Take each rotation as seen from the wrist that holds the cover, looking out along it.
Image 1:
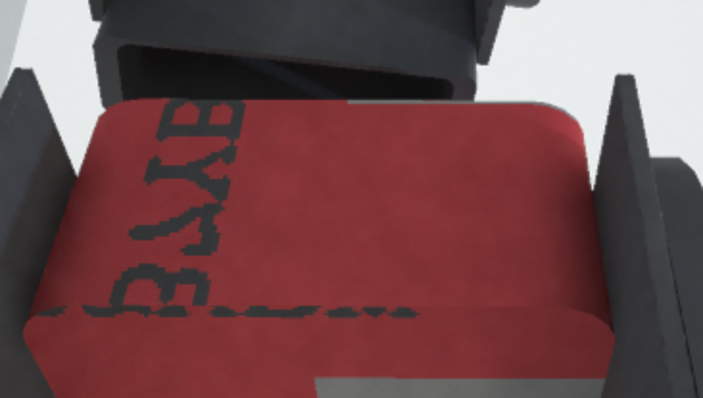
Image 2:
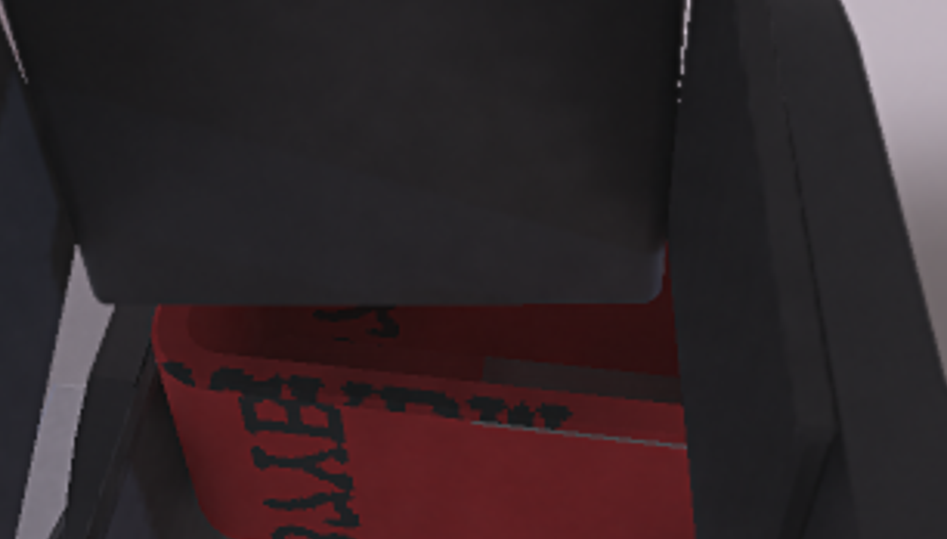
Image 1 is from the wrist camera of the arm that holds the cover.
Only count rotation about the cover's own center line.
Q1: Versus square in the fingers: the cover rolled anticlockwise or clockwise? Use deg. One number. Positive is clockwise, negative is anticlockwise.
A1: 0
